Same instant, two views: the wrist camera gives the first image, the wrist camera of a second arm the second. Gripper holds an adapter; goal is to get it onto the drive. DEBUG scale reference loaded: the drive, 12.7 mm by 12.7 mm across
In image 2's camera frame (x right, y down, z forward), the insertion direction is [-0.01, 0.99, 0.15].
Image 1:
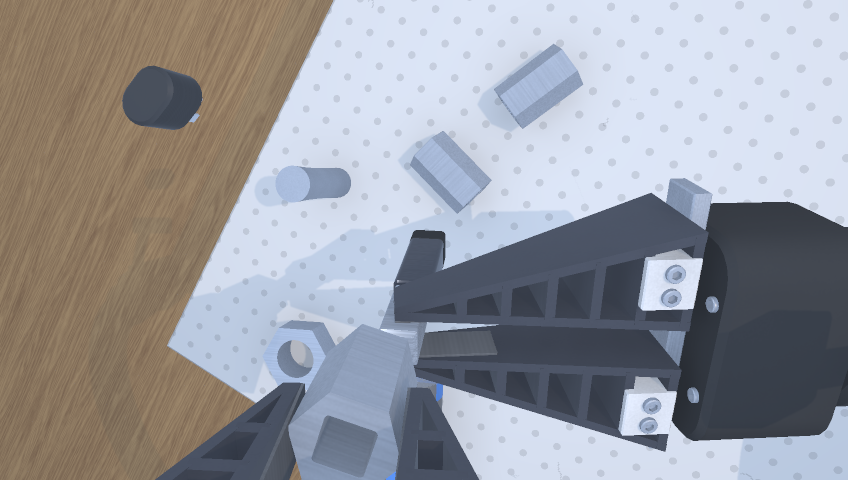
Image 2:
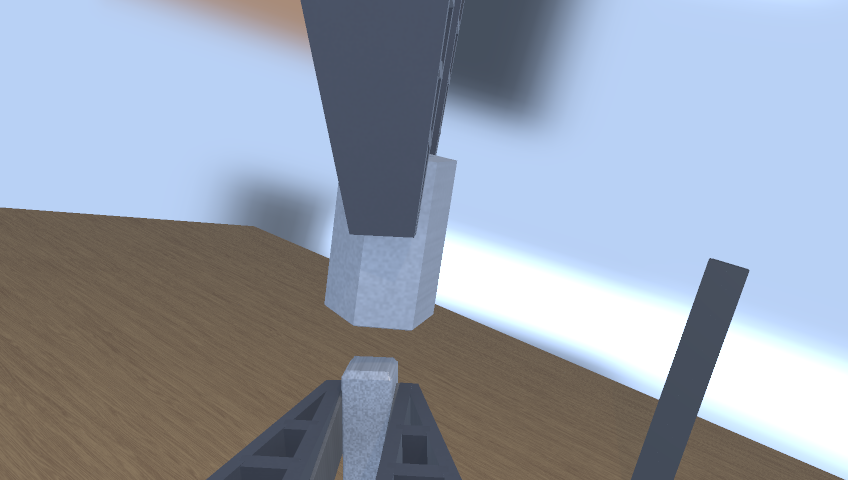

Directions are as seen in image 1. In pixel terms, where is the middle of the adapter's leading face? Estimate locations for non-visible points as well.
(373,366)
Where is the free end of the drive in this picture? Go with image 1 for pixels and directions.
(397,349)
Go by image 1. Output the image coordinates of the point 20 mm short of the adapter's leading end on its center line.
(360,400)
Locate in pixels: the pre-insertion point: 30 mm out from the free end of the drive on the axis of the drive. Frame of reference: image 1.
(379,409)
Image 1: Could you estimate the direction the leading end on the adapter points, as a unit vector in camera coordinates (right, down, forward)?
[0.09, -0.23, 0.97]
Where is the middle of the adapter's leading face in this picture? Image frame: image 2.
(379,310)
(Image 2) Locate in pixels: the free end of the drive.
(370,363)
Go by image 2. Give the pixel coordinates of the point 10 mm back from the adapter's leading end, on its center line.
(384,273)
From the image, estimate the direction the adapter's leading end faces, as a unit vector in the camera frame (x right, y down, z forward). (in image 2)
[-0.14, 0.97, 0.21]
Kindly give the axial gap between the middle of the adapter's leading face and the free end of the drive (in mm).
12.5
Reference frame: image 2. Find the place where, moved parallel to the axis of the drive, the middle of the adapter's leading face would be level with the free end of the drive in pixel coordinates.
(379,356)
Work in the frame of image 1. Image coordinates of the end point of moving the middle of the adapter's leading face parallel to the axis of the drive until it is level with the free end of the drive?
(381,344)
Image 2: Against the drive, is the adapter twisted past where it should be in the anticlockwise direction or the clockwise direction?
clockwise
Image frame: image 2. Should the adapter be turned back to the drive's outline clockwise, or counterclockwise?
counterclockwise
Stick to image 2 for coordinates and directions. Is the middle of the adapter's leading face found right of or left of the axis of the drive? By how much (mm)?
2.3 mm right
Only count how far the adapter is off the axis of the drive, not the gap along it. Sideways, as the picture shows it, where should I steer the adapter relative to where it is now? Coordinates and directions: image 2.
Further left
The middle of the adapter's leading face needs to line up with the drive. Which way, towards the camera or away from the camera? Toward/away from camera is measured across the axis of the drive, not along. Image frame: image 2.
Towards
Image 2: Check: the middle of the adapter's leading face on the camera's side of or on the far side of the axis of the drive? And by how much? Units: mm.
5.0 mm to the far side
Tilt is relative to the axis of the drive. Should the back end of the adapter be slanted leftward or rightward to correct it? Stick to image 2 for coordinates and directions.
It should be slanted leftward.
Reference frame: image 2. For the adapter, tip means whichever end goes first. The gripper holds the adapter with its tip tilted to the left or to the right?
The tip is tilted to the left.
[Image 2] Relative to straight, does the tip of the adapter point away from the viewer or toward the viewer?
away
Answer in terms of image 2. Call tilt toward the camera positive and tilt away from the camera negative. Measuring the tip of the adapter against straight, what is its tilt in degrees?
-3.9°
